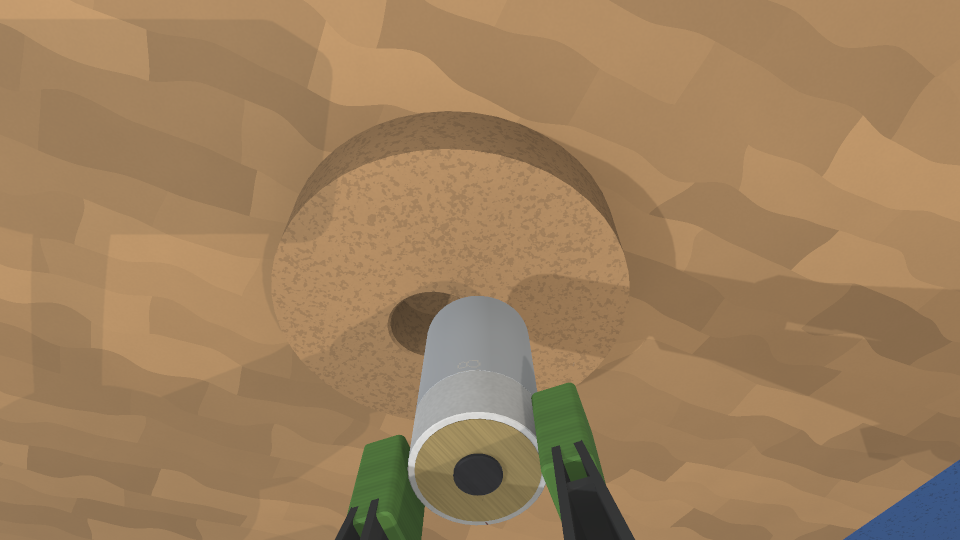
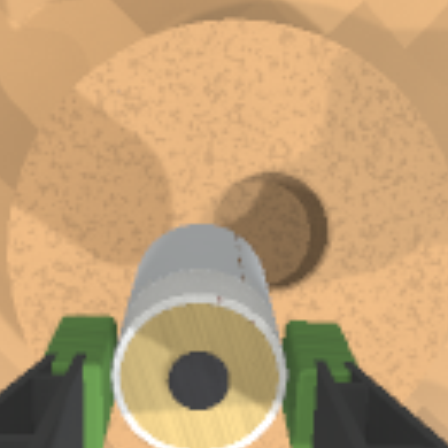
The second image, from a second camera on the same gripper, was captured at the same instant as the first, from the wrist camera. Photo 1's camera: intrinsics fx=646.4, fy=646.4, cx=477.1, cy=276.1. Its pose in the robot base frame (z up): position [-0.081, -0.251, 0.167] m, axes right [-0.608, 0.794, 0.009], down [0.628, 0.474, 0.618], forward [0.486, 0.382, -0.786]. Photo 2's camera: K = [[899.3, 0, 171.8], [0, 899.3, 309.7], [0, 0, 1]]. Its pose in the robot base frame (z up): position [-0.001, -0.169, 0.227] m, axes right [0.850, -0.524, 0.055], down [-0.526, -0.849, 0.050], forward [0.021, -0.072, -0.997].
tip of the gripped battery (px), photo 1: [477, 341]
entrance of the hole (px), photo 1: [434, 327]
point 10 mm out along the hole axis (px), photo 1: [432, 351]
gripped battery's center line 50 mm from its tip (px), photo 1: [478, 472]
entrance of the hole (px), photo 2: [271, 230]
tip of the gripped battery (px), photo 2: [199, 286]
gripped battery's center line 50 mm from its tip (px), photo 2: [198, 379]
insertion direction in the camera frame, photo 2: [-0.06, -0.05, 1.00]
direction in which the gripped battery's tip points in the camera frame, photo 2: [0.03, -0.30, 0.95]
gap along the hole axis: 25 mm
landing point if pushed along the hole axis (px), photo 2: [190, 284]
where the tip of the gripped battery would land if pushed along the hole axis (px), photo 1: [477, 280]

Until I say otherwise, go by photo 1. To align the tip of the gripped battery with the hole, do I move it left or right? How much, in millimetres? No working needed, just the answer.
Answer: left, 12 mm

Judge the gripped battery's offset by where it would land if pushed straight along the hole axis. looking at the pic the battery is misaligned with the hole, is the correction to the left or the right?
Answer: to the left

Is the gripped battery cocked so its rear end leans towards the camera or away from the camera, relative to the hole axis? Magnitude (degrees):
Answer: towards, 15 degrees

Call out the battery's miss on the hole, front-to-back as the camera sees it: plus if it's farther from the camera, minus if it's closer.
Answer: -19 mm

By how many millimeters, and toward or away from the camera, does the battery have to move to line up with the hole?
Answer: 19 mm away from the camera.

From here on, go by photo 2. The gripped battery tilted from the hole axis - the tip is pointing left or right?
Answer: right
